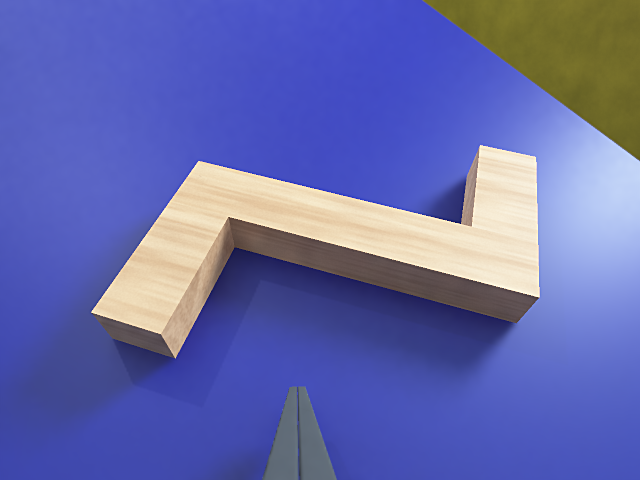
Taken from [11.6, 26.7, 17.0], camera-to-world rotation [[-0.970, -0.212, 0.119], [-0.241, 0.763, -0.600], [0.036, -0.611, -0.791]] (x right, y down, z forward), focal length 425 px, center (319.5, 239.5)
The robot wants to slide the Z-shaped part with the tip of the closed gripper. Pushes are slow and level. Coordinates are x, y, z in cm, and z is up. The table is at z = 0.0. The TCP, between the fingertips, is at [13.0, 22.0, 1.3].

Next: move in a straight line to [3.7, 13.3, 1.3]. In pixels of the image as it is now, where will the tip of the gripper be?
[544, 263]

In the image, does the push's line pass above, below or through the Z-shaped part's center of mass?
Below it

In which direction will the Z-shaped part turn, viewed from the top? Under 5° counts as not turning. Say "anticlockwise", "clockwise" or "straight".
anticlockwise
